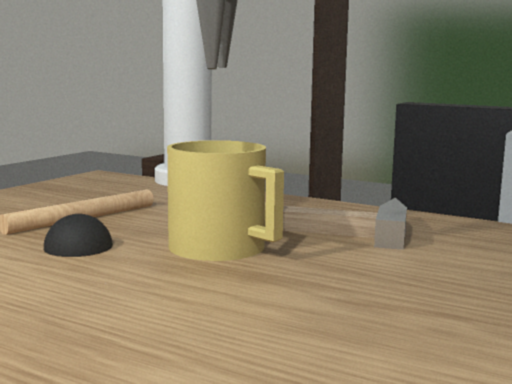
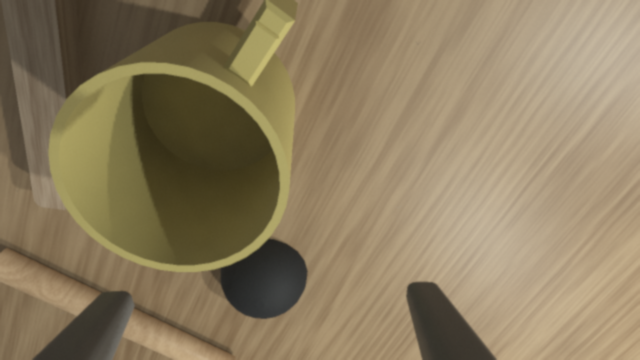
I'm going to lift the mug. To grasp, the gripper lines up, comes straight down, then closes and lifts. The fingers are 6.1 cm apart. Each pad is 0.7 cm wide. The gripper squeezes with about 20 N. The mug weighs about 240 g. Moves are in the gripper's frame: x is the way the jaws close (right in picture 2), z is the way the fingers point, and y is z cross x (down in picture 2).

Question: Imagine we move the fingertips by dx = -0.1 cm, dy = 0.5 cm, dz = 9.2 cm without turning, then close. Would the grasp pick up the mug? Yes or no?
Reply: Yes
